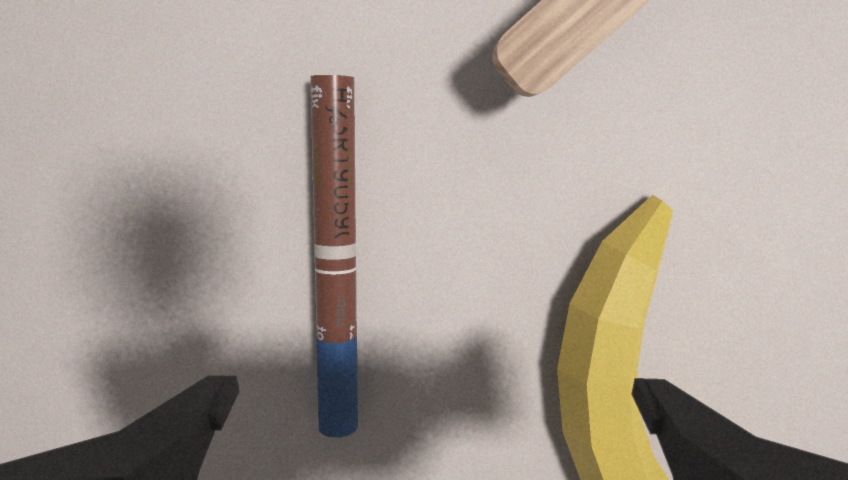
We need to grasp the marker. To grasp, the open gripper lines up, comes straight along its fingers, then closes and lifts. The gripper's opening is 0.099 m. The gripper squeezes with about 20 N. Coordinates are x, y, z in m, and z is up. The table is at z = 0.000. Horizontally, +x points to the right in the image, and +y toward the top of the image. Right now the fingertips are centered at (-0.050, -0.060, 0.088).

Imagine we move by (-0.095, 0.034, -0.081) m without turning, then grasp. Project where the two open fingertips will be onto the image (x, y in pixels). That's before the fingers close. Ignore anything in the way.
(63, 206) and (316, 206)

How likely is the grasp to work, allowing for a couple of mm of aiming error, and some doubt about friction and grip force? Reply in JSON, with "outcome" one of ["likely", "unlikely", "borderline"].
{"outcome": "unlikely"}

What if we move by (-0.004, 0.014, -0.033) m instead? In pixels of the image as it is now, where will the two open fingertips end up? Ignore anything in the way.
(261, 292) and (583, 293)

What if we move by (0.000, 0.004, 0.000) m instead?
(237, 369) and (633, 371)

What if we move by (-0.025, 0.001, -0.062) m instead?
(230, 303) and (502, 304)

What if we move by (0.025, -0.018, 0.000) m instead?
(341, 447) and (727, 451)

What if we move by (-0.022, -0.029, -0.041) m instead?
(222, 408) and (517, 410)

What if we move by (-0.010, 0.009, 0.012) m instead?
(175, 367) and (610, 370)
